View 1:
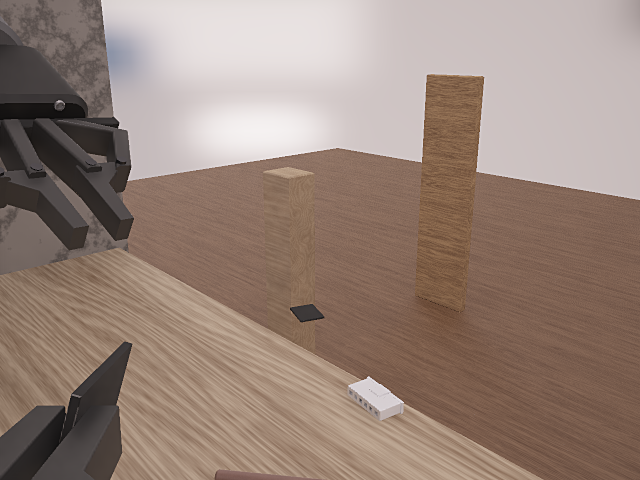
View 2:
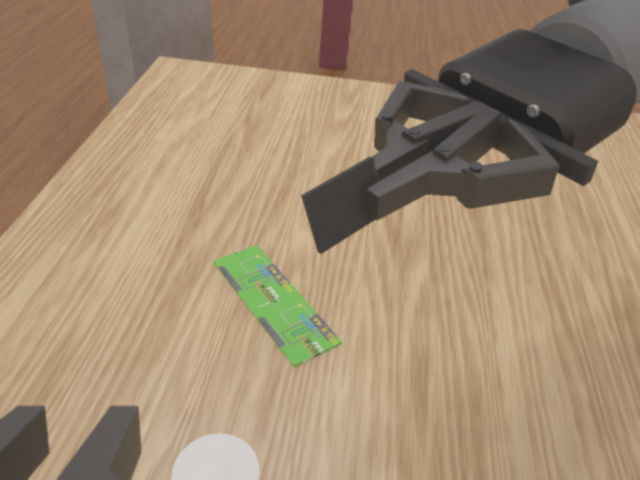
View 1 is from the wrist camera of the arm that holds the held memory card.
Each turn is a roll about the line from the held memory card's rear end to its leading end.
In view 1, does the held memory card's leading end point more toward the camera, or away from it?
away
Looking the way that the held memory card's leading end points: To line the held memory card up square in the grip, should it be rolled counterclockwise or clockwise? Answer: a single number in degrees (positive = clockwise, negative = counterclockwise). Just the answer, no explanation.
-17
